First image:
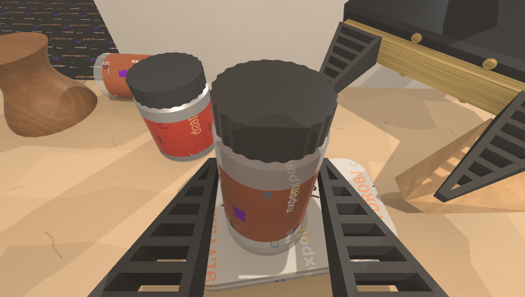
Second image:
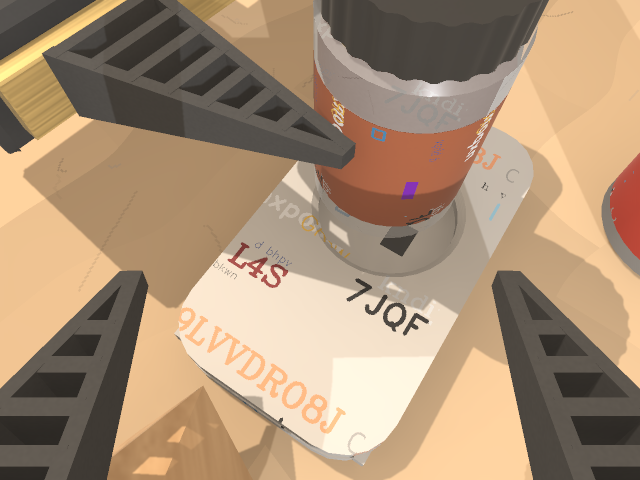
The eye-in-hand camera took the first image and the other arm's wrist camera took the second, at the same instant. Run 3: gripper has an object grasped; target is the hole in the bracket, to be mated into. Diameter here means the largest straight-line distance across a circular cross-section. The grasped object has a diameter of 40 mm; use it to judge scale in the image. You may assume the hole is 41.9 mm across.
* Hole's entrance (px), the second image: (388, 206)
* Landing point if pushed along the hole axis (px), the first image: (264, 219)
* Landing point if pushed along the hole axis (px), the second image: (381, 196)
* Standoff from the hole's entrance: 11 mm
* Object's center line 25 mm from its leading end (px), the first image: (266, 182)
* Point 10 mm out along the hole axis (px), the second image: (392, 187)

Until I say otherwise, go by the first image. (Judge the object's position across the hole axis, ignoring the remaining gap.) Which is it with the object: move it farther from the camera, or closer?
Move it farther from the camera, 4 mm.

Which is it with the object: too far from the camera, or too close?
Too close to the camera, 4 mm.
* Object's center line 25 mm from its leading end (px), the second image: (397, 122)
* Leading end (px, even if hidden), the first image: (264, 210)
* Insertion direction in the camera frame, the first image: [0.00, 0.67, 0.74]

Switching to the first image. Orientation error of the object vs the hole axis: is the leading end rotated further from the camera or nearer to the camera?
Nearer

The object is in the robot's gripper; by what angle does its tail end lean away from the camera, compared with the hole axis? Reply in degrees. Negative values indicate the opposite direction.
2
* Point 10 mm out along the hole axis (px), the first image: (266, 204)
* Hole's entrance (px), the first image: (266, 213)

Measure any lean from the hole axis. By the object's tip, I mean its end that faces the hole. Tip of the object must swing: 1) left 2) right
2

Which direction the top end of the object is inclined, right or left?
It is inclined to the right.

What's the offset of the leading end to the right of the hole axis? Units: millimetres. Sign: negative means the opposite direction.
-1
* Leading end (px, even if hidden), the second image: (385, 176)
